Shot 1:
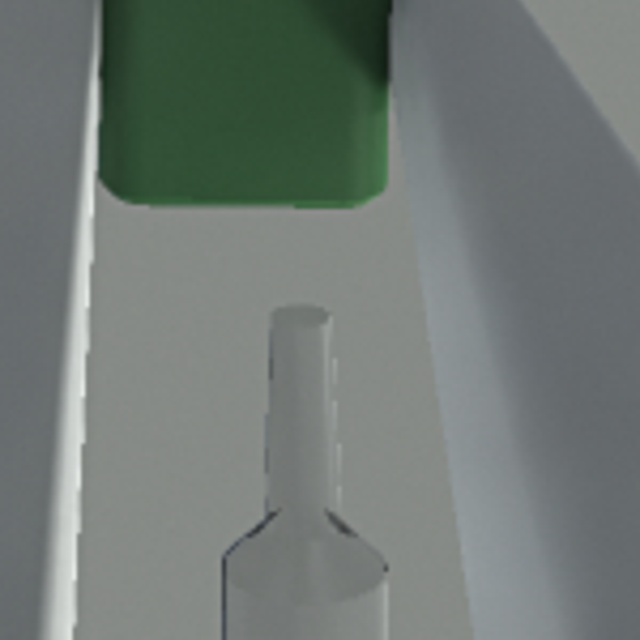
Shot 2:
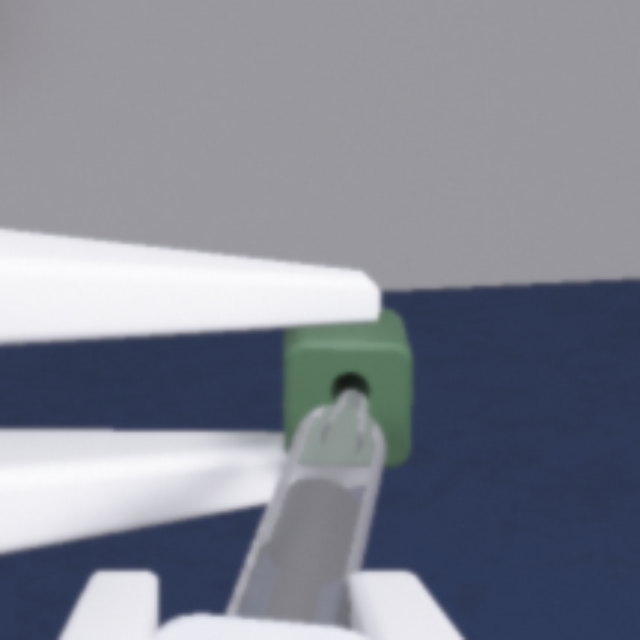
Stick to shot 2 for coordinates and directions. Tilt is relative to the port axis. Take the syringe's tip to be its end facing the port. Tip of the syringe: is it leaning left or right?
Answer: Right.
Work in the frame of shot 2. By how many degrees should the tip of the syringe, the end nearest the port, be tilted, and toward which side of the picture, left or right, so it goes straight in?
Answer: 8° to the left
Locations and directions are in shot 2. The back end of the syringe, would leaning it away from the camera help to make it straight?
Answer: Yes
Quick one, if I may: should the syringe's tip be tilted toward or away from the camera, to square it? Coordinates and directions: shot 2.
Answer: Toward
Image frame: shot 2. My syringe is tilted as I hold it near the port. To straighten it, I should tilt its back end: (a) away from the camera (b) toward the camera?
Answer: a
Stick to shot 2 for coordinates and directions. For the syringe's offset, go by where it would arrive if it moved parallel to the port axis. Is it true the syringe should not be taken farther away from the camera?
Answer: No
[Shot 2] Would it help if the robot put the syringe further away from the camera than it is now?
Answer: Yes
